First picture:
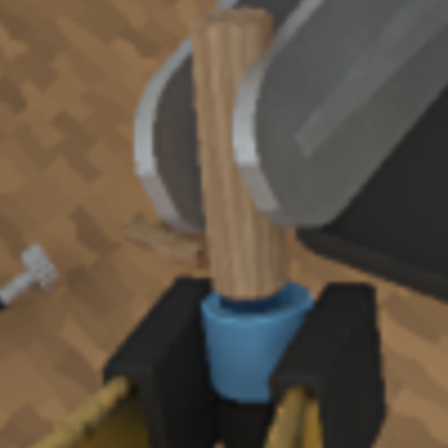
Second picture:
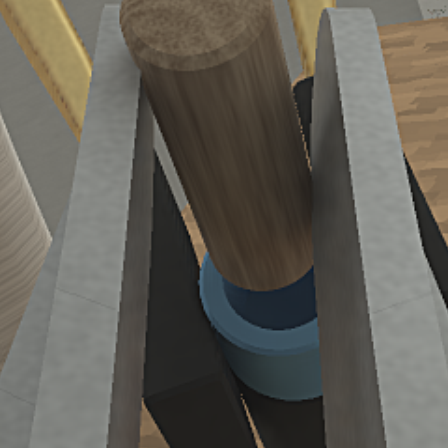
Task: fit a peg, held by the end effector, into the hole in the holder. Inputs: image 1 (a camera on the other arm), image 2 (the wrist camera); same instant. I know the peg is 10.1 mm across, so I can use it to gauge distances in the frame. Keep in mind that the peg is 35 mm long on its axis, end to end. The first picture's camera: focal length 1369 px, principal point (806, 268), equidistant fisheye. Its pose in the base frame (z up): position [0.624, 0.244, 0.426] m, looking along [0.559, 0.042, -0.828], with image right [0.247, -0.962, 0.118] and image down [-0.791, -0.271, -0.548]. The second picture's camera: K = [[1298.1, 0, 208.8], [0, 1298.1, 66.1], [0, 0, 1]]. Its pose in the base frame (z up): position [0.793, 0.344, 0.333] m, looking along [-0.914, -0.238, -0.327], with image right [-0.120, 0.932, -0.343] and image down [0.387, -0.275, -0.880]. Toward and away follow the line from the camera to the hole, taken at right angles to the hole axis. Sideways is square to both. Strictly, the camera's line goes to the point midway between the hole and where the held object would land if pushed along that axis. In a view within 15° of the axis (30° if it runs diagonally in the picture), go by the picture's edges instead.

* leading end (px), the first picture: (251, 286)
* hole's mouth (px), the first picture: (257, 298)
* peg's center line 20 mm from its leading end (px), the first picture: (238, 133)
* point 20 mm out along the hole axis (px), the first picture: (243, 148)
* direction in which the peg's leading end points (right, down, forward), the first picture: [-0.05, 0.93, 0.36]
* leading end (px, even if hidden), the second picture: (265, 240)
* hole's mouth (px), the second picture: (280, 274)
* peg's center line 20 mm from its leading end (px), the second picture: (229, 119)
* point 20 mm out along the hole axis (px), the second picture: (246, 160)
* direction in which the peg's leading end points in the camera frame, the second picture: [0.17, 0.56, 0.81]
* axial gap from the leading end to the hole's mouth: 2.6 mm
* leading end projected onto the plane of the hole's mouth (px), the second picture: (269, 253)
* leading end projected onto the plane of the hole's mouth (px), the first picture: (253, 305)
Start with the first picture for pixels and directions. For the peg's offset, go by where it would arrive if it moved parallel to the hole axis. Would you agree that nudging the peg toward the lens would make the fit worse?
Yes
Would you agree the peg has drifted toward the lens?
Yes
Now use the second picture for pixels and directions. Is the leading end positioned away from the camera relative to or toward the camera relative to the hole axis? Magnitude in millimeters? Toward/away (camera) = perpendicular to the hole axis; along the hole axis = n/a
away, 2.2 mm
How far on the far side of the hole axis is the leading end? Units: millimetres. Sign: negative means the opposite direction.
2.2
